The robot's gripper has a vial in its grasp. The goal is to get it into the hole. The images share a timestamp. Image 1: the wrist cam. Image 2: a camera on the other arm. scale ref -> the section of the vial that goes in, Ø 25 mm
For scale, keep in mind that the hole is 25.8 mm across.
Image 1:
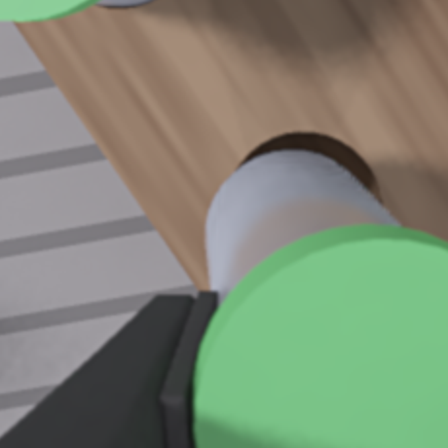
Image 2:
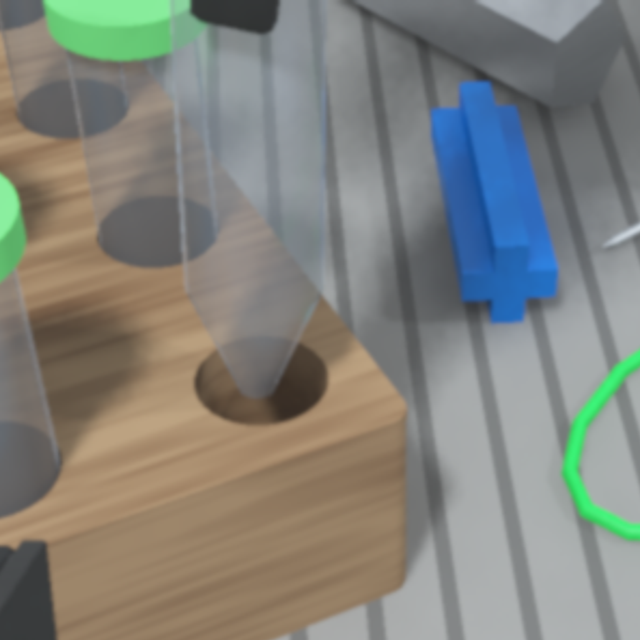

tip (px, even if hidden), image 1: (279, 209)
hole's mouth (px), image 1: (304, 210)
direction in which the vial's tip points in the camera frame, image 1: [-0.16, -0.24, 0.96]
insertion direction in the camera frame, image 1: [0.01, -0.22, 0.98]
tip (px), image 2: (256, 389)
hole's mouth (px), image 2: (261, 379)
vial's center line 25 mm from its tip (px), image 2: (254, 271)
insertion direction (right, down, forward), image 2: [-0.03, 0.68, 0.74]
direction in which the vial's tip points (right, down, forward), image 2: [-0.06, 0.78, 0.62]
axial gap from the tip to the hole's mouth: 1.1 mm
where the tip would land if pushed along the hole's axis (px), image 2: (257, 393)
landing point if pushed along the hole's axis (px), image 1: (279, 208)
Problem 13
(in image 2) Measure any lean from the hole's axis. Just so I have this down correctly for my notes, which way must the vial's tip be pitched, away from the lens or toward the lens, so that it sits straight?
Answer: Away
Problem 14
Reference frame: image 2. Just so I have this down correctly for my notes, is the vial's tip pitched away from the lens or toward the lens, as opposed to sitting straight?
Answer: Toward
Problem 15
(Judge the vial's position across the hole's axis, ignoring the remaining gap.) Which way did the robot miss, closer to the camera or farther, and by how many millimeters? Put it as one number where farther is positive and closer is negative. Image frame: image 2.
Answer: -3.9 mm
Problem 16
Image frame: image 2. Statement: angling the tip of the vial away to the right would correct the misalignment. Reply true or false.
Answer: true
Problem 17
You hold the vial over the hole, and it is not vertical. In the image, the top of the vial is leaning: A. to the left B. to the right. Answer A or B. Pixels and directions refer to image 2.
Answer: B
